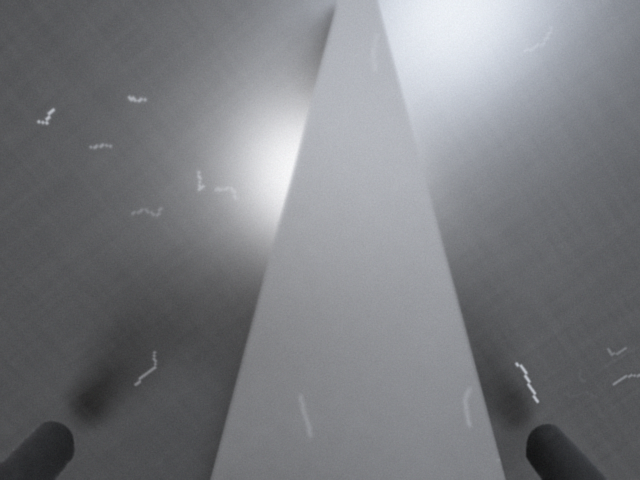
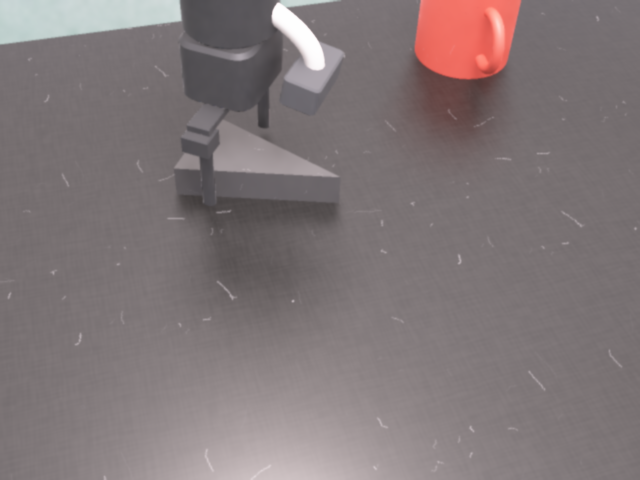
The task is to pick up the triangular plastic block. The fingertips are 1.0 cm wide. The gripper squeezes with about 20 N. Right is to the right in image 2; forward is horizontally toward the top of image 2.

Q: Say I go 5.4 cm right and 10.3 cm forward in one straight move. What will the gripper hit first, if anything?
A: The triangular plastic block
